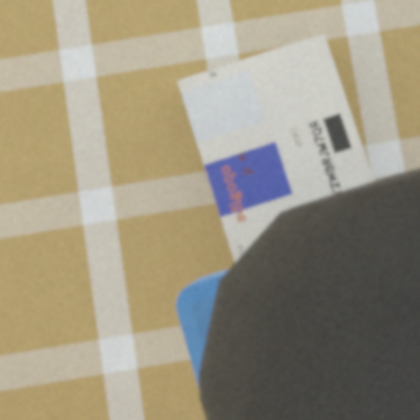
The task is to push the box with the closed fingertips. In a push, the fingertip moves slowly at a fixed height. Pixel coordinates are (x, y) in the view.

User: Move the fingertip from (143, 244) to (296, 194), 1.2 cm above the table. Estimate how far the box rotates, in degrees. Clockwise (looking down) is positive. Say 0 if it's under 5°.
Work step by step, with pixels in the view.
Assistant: In the view, it goes mostly right.
The center of mass is at (282, 157).
The push's line passes below the center of mass.
Pushing right, below the center of mass, turns it counterclockwise.
Answer: -24
